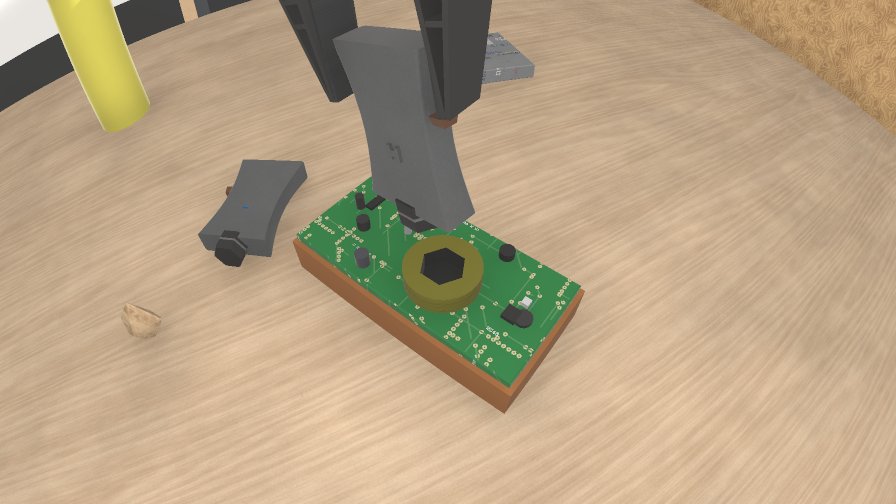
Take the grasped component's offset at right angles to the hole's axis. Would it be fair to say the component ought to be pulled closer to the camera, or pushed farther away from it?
pulled

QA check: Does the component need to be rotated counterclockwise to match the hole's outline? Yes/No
Yes

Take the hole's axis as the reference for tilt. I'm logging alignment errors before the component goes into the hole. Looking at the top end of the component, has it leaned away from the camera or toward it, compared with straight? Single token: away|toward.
away

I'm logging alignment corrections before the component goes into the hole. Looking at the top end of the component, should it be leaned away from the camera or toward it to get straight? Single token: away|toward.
toward

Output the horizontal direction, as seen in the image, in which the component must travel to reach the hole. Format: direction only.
right

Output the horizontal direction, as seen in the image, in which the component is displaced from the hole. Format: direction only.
left

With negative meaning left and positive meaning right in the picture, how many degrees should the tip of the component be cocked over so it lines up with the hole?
-8°

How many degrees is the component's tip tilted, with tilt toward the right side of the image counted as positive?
8°

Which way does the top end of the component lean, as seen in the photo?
Left
